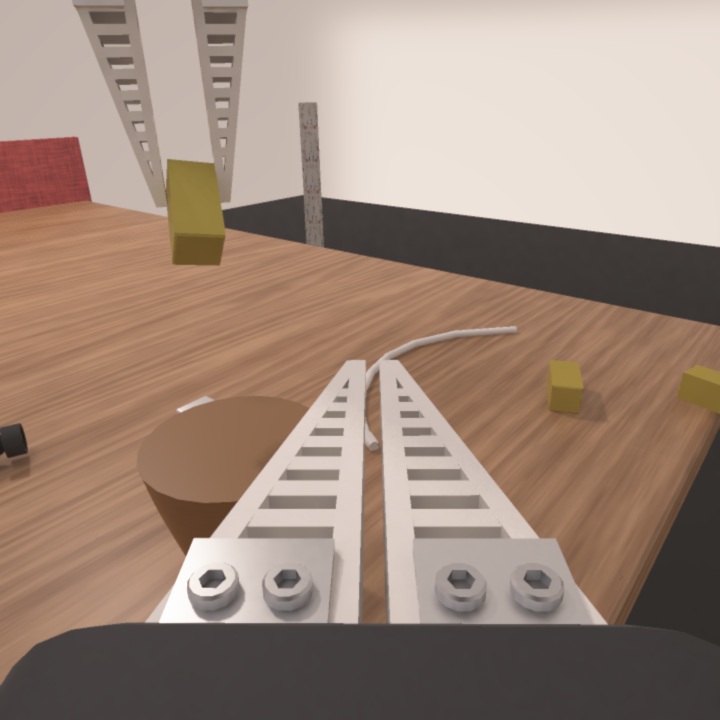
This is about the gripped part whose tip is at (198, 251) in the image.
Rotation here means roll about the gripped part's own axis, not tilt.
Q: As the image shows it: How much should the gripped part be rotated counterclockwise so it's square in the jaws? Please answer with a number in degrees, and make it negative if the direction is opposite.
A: 10
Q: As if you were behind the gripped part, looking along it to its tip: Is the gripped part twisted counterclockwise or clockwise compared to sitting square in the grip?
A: Counterclockwise
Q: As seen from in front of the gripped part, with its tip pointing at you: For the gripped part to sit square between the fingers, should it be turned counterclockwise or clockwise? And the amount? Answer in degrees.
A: 10° counterclockwise
